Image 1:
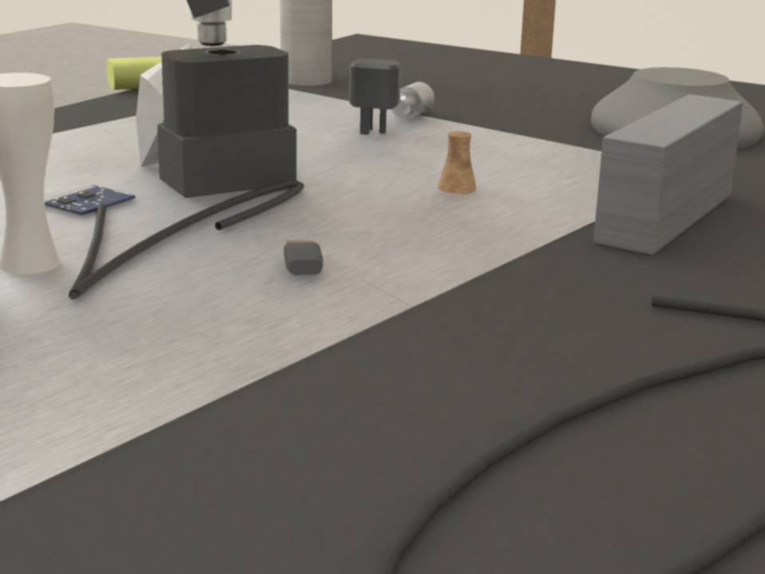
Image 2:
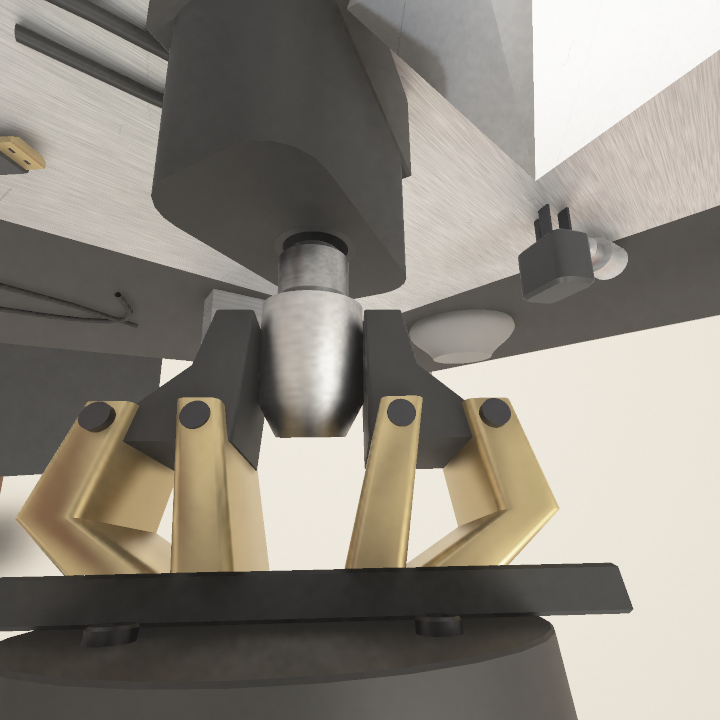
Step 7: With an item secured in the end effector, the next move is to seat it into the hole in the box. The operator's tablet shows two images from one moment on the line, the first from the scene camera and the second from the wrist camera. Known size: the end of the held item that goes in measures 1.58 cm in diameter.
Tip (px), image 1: (212, 44)
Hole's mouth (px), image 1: (222, 52)
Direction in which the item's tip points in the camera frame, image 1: [-0.02, 0.93, 0.36]
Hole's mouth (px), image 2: (315, 249)
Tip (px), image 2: (314, 253)
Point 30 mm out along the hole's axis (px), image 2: (313, 367)
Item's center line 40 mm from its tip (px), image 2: (311, 428)
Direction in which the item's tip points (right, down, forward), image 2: [-0.01, -0.98, 0.21]
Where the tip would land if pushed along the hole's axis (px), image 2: (314, 237)
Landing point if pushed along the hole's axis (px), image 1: (212, 52)
